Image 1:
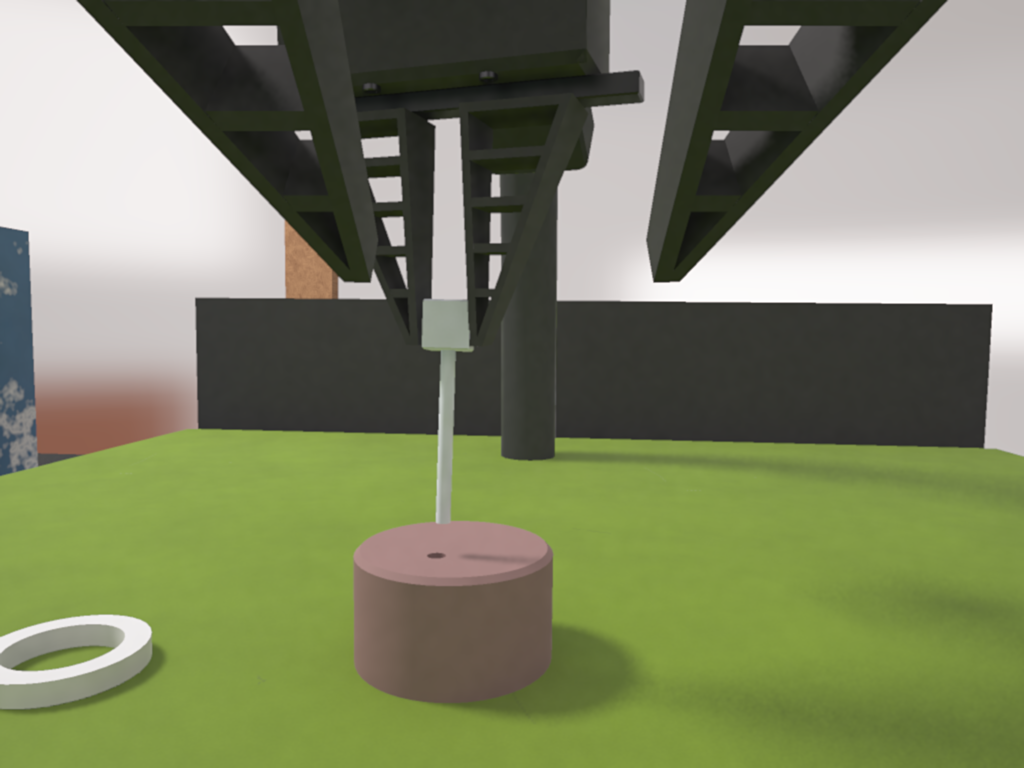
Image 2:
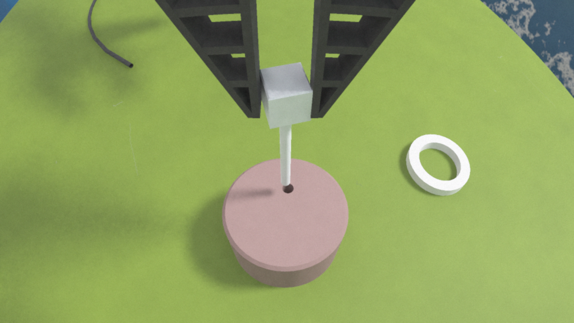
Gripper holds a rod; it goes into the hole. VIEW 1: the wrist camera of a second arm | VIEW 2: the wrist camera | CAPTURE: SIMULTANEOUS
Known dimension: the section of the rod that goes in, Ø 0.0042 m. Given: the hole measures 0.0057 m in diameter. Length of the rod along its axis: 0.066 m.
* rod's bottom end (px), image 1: (443, 522)
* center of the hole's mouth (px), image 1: (436, 555)
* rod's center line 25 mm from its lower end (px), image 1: (445, 438)
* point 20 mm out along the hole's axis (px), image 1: (436, 488)
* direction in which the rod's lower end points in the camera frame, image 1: [-0.03, 1.00, 0.01]
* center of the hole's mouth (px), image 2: (287, 188)
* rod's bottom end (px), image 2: (285, 181)
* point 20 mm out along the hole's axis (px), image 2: (288, 165)
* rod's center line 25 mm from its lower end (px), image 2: (285, 152)
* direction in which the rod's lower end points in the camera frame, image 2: [0.00, 0.51, 0.86]
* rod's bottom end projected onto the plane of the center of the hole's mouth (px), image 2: (285, 191)
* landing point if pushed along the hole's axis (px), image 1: (442, 554)
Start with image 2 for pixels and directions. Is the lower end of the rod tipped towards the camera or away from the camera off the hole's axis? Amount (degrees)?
3.8° away
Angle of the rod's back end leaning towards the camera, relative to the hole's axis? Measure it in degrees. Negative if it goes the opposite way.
3.8
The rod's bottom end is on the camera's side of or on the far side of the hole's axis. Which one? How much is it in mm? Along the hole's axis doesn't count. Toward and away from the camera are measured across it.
2 mm to the camera's side
